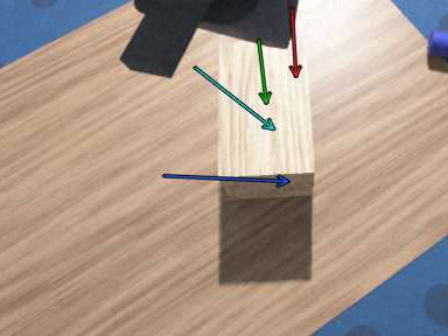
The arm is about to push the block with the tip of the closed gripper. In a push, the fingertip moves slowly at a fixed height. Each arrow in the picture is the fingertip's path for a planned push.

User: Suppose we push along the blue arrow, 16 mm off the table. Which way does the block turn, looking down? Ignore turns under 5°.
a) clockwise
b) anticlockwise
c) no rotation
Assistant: b

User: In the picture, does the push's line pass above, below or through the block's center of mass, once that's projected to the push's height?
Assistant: Below it

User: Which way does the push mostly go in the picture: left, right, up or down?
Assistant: right

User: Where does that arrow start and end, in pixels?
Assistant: From (164, 175) to (287, 181)
